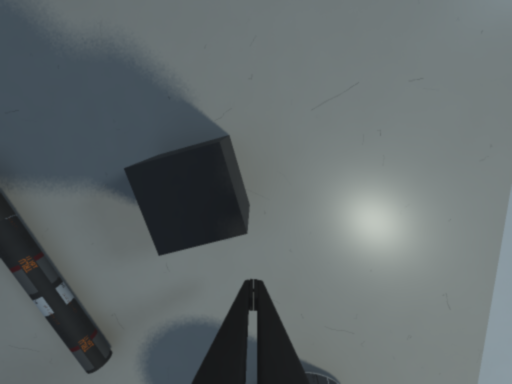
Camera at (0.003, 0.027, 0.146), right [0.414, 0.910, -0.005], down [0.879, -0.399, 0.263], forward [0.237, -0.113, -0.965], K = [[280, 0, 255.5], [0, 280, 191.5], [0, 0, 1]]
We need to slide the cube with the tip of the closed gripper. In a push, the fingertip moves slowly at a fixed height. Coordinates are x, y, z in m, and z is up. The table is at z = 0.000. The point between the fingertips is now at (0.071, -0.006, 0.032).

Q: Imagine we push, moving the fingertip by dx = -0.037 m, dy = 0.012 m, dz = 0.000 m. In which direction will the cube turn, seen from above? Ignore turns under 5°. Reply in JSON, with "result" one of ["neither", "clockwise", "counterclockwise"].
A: {"result": "counterclockwise"}

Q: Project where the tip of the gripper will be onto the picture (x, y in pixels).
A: (243, 206)
